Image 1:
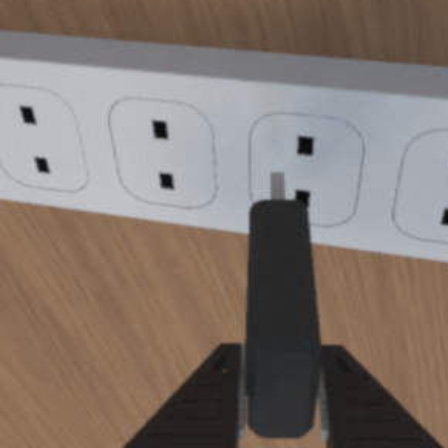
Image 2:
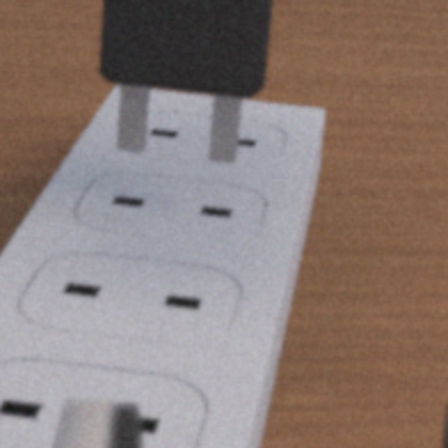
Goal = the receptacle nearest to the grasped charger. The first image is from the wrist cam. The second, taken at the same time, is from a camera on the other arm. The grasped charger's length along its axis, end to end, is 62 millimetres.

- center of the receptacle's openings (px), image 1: (303, 173)
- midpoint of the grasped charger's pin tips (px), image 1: (276, 206)
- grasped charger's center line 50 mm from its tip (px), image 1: (280, 350)
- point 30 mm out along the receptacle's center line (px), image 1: (290, 237)
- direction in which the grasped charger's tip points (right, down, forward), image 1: [0.02, -0.58, 0.82]
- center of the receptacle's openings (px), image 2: (172, 206)
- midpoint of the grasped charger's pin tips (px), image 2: (176, 155)
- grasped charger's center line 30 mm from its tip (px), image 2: (186, 28)
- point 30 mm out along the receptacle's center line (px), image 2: (177, 90)
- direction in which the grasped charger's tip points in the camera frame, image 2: [-0.10, 0.96, 0.27]
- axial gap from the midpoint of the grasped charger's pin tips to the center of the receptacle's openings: 16.2 mm
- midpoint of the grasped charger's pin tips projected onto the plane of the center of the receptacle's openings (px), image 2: (173, 217)
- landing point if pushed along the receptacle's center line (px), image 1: (284, 174)

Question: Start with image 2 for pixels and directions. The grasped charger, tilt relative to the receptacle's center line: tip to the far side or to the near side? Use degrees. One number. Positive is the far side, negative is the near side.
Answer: -10

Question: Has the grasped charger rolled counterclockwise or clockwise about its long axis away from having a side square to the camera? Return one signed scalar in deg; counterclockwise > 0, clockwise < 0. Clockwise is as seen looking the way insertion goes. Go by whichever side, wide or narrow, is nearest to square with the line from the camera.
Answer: -9

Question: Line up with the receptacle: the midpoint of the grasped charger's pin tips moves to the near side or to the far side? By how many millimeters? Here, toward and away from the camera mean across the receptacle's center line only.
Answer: far side, 6.5 mm

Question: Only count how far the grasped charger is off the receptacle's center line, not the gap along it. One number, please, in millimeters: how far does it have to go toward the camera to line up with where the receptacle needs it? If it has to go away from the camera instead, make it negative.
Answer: -6.5 mm

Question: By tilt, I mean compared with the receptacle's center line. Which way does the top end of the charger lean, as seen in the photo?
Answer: Right

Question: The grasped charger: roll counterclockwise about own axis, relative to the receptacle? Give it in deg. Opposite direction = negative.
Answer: 0

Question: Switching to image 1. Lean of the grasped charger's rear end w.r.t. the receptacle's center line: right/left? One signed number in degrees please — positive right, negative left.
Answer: +10

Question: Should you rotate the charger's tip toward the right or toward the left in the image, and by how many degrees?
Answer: Toward the right, 10°
